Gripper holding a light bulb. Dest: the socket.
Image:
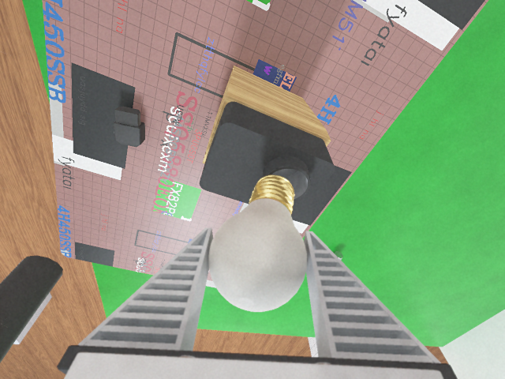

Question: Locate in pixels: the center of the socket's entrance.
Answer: [286, 185]
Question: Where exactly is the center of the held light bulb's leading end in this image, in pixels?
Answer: [274, 190]
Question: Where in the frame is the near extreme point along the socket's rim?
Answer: [285, 168]
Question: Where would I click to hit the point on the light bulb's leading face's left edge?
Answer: [256, 191]
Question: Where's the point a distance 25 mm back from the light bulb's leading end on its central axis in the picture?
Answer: [268, 216]
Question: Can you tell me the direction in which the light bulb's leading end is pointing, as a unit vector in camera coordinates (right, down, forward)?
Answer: [0.22, -0.56, 0.80]
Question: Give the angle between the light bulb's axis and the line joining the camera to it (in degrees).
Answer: 36
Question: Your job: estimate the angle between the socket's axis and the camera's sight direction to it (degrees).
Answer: 41
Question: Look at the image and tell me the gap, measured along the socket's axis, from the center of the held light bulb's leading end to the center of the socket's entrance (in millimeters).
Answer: 4
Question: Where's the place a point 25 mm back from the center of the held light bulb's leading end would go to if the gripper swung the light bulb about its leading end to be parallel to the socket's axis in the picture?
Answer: [276, 220]
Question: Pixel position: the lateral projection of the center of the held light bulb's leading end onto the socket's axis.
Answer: [287, 189]
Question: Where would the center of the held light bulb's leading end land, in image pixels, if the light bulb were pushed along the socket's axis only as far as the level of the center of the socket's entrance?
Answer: [274, 187]
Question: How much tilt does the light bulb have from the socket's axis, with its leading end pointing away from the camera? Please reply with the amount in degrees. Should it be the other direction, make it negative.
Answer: 9
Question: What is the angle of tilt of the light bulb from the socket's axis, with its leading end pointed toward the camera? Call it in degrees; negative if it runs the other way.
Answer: -9
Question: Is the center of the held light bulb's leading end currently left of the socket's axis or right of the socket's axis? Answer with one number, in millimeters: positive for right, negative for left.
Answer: -8
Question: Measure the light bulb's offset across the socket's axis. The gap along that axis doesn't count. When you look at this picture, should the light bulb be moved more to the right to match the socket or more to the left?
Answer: right
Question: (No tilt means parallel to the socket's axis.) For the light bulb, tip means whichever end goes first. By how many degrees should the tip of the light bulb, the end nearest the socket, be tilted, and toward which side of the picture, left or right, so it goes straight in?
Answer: 10° to the left
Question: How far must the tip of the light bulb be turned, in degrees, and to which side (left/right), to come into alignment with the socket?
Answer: 10 degrees, left
